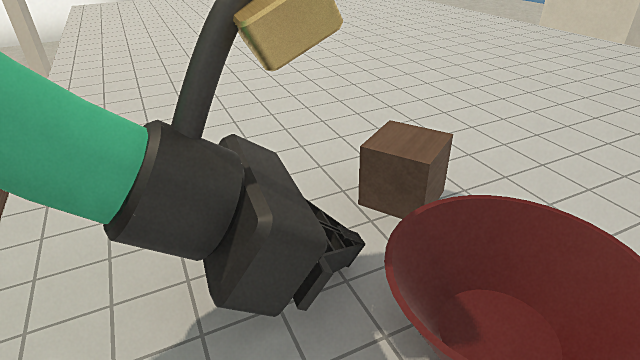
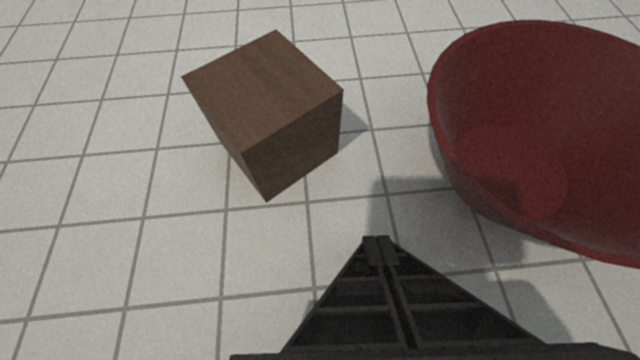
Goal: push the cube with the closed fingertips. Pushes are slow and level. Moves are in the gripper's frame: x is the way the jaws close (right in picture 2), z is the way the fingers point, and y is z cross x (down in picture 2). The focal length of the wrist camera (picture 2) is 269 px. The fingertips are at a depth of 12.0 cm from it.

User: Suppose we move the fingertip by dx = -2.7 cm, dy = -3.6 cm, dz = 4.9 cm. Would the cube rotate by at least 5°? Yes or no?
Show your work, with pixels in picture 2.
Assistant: The push goes from (374, 251) to (311, 140).
In picture 2, it goes mostly up.
The center of mass is at (270, 120). Projected to the push's height, it's at (276, 139).
The push's line passes right of the center of mass.
Pushing up, right of the center of mass, turns it counterclockwise.
Answer: Yes
